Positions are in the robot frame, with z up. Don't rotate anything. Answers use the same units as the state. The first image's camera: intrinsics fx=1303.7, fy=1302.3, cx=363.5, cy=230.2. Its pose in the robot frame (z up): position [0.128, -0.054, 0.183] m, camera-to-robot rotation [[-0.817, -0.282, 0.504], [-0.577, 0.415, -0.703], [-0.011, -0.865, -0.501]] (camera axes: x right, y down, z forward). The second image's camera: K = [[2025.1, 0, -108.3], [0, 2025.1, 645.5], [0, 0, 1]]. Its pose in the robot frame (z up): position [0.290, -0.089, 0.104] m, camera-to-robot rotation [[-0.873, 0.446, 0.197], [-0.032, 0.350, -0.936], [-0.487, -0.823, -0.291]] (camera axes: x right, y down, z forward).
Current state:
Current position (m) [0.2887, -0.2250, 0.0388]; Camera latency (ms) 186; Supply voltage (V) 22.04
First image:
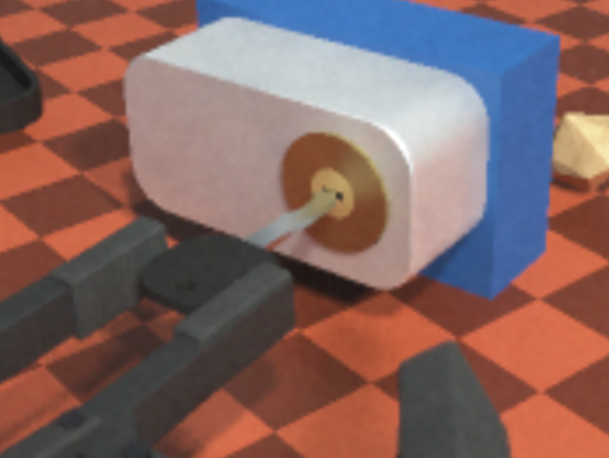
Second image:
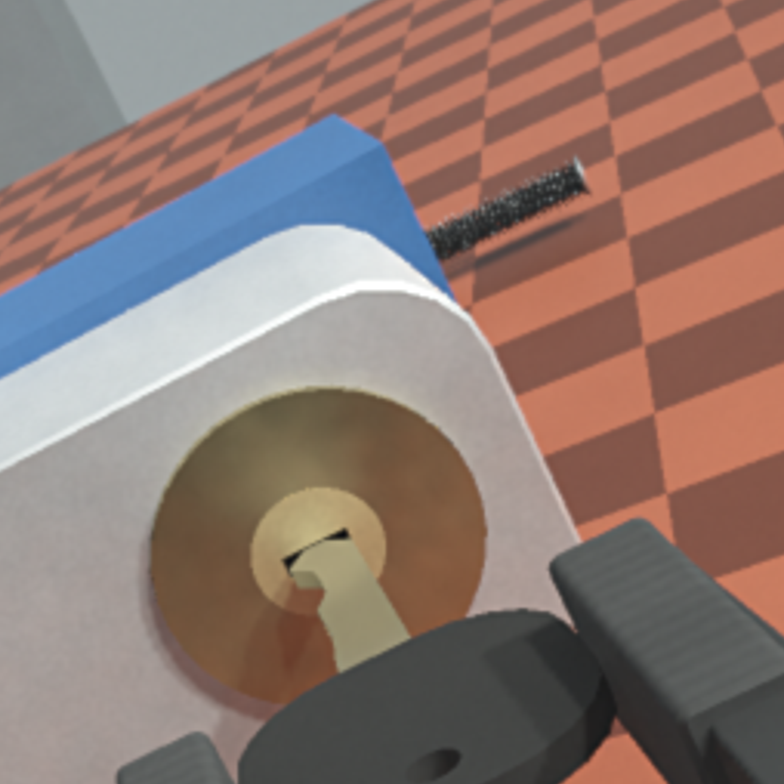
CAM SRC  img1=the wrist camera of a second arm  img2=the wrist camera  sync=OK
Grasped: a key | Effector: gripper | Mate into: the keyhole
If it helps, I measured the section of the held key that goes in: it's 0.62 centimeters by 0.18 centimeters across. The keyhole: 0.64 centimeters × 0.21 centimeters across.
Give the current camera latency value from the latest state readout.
186 ms

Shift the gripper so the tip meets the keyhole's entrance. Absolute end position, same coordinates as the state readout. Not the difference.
[0.2887, -0.2252, 0.0389]

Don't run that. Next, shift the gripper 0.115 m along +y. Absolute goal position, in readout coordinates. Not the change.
[0.2887, -0.1100, 0.0388]
